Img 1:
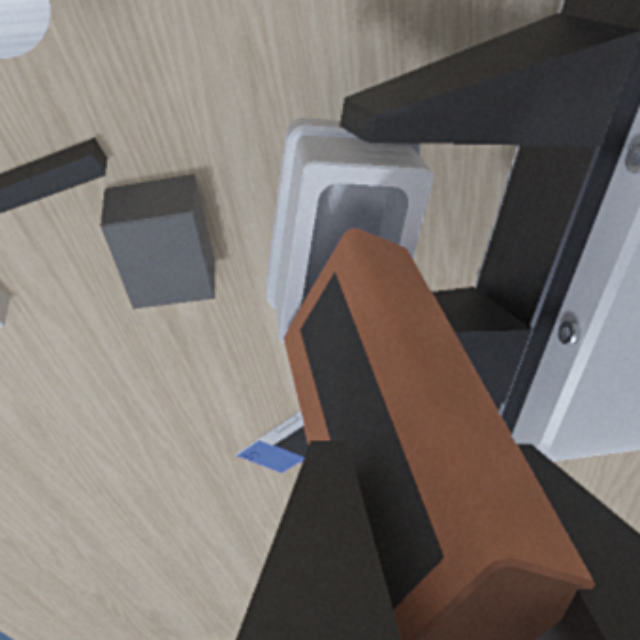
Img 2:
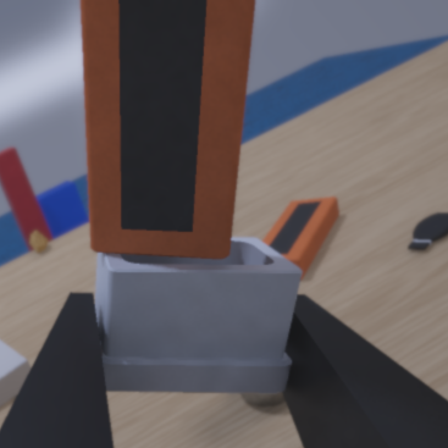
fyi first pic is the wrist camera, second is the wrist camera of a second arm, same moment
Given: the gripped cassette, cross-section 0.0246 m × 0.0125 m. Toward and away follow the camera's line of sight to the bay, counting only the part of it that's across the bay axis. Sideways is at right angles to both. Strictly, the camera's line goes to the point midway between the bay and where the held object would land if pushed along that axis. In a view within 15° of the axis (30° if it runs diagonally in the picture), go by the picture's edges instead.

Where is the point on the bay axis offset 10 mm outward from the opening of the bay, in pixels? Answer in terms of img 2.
(197, 198)
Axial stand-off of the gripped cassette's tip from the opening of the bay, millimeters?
1.3 mm
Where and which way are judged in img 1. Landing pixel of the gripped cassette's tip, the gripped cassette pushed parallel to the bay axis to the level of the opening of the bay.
(342, 294)
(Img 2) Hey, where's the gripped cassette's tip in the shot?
(160, 243)
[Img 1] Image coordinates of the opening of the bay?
(351, 263)
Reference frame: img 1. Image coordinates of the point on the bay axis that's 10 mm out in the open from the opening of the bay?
(359, 288)
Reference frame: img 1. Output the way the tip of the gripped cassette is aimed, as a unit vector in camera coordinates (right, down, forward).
[-0.03, -0.65, 0.76]
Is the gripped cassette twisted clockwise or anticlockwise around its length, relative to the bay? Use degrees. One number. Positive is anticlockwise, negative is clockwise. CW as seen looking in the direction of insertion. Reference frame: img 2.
-19
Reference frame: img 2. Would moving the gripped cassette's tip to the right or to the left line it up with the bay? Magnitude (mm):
Right, 5.7 mm
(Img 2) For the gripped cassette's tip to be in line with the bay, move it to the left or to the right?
Right
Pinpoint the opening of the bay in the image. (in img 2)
(190, 251)
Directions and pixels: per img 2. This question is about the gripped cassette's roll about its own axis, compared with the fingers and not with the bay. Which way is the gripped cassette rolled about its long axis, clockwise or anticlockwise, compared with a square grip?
Clockwise
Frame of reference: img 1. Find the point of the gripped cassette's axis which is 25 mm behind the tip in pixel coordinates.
(375, 383)
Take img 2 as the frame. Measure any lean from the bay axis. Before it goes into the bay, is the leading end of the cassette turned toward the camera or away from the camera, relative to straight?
away
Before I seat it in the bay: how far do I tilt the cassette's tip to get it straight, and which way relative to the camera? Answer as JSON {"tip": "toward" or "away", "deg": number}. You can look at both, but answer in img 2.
{"tip": "toward", "deg": 6}
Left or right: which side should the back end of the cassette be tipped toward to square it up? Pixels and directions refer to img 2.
Right
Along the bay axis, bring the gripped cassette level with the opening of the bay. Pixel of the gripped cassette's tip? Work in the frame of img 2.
(159, 250)
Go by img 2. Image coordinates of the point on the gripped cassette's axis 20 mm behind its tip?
(163, 134)
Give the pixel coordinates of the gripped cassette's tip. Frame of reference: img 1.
(343, 297)
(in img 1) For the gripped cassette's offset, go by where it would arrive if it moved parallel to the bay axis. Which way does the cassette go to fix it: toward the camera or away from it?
Toward the camera, 5.0 mm.
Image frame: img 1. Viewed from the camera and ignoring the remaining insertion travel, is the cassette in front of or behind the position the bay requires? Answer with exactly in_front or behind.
behind
